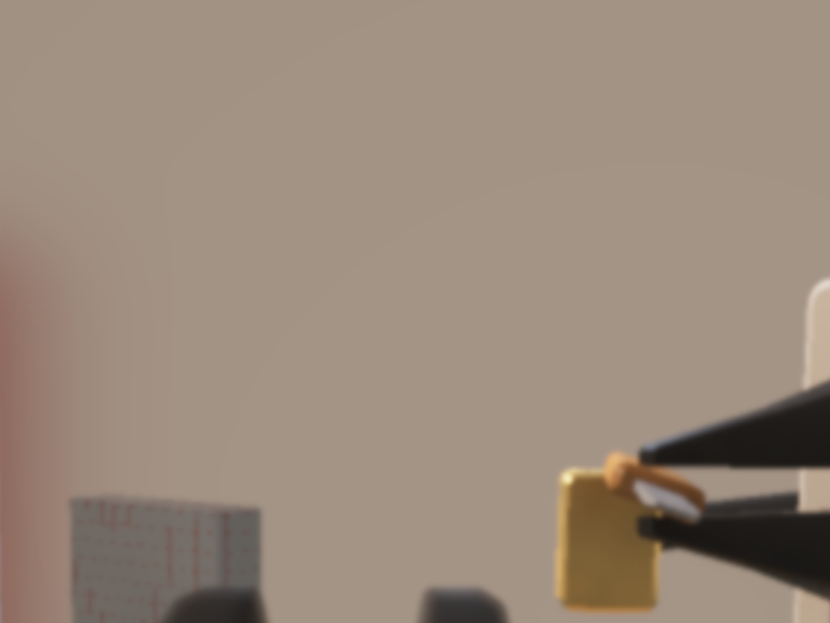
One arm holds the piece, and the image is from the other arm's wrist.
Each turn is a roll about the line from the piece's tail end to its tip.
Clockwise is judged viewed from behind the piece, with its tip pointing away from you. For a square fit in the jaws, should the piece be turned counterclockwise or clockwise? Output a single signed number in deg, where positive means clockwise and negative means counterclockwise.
+18

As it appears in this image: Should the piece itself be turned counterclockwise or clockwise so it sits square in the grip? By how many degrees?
counterclockwise, 18°

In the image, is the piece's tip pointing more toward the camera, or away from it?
toward

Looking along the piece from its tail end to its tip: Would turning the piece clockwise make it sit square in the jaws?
yes
